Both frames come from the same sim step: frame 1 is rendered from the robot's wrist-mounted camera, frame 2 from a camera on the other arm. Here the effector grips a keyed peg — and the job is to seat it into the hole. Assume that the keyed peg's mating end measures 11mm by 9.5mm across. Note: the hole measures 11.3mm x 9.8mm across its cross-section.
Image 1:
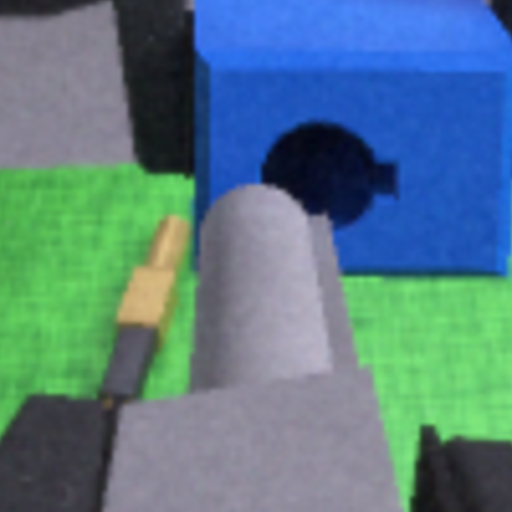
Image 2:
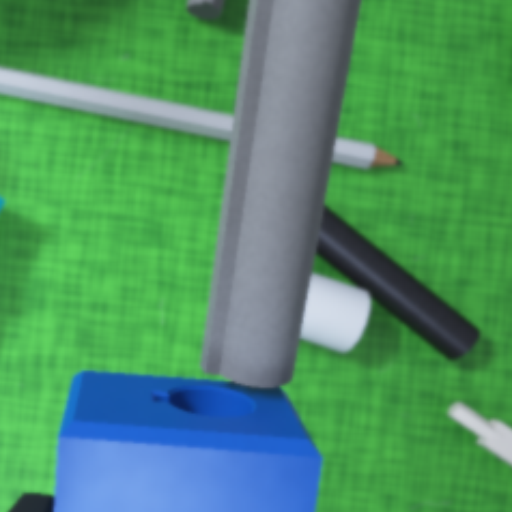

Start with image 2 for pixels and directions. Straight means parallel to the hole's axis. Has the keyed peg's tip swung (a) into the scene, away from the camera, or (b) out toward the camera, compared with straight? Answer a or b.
a
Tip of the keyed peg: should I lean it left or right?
Right.
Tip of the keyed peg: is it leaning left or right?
Left.
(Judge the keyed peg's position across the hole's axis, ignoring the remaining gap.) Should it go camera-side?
Yes.
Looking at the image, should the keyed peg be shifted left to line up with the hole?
Yes
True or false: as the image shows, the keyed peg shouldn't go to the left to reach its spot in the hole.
False
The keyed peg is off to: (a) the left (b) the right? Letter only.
b
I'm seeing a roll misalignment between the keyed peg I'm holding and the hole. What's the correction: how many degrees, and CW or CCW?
11° CW
